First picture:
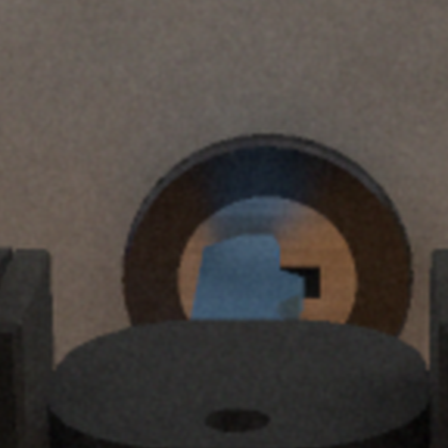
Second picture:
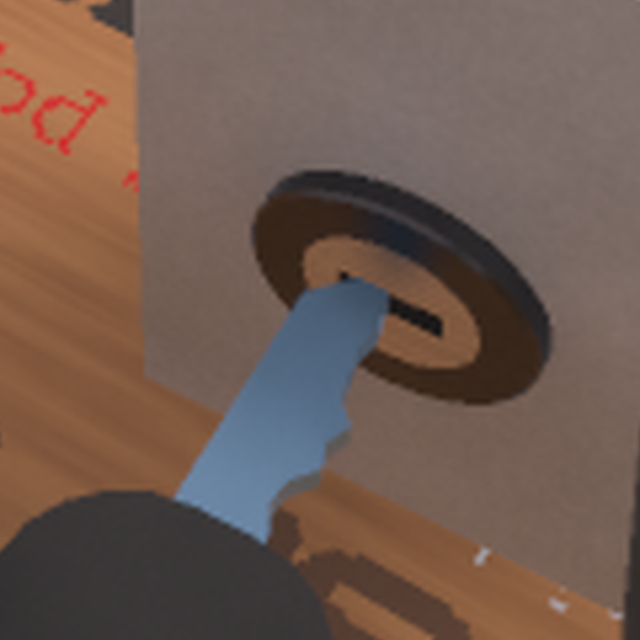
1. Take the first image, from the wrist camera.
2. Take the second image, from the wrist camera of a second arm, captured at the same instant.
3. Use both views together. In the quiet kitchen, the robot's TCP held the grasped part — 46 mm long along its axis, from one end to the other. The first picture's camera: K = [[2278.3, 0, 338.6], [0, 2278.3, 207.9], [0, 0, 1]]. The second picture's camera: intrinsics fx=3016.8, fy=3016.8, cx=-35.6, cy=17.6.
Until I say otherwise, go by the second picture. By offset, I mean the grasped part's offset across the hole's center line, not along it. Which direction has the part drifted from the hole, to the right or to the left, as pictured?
It has drifted to the left.
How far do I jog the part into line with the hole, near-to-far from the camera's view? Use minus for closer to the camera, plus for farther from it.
+2.9 mm
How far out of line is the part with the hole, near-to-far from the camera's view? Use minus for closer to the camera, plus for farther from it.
-2.9 mm
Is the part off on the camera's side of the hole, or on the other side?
the camera's side
